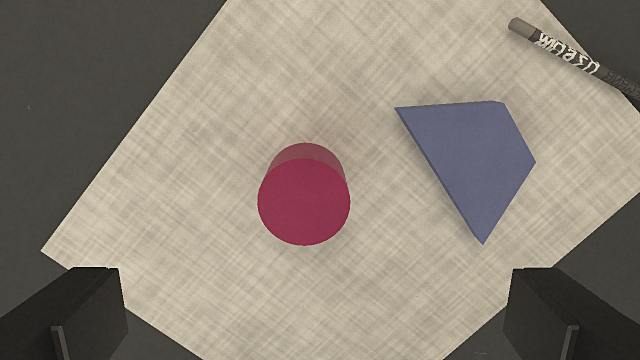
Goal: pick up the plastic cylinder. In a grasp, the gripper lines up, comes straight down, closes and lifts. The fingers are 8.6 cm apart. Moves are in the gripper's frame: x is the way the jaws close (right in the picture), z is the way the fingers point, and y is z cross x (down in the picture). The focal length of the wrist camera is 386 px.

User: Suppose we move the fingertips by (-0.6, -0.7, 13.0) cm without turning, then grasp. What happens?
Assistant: It slips out as the fingers close.

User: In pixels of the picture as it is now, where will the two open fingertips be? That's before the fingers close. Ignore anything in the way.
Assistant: (226, 147) and (384, 148)

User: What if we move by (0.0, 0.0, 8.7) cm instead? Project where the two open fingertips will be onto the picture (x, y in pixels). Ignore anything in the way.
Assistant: (219, 183) and (413, 184)

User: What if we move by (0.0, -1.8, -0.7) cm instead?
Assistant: (93, 240) and (537, 241)

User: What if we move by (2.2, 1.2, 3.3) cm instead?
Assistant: (249, 271) and (521, 271)

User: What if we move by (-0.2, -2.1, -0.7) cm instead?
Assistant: (81, 225) and (526, 226)

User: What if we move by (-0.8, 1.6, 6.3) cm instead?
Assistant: (185, 240) and (404, 240)
